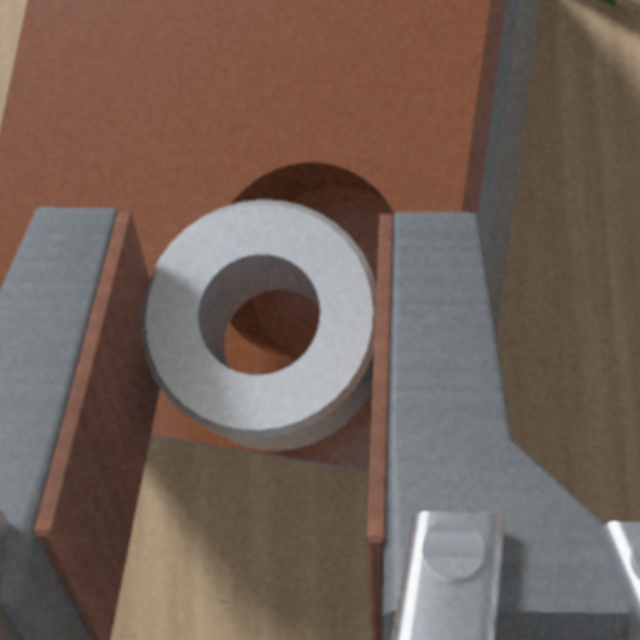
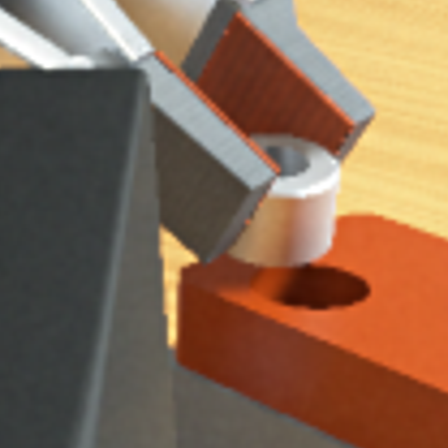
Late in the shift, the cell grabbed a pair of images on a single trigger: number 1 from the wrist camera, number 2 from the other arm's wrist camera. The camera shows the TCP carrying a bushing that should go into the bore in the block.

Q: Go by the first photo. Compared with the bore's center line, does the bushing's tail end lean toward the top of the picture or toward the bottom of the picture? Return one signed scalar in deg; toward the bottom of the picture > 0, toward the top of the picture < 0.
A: -9

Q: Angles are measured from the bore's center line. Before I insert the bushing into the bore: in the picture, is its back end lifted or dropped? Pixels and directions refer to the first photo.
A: Lifted

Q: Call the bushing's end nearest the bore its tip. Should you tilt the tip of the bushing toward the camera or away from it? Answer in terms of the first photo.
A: toward
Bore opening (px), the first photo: (306, 259)
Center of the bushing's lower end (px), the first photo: (278, 342)
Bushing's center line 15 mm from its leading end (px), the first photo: (261, 316)
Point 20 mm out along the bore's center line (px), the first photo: (260, 235)
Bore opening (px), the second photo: (309, 285)
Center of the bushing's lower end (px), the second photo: (272, 234)
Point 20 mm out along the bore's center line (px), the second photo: (316, 190)
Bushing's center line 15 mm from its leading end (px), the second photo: (277, 169)
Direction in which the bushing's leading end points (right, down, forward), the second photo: [-0.08, 0.80, 0.60]
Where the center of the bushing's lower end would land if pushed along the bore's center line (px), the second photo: (270, 270)
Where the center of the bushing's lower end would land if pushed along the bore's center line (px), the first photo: (295, 345)

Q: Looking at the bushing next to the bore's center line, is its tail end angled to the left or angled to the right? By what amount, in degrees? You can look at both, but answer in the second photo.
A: Right, 1 degree
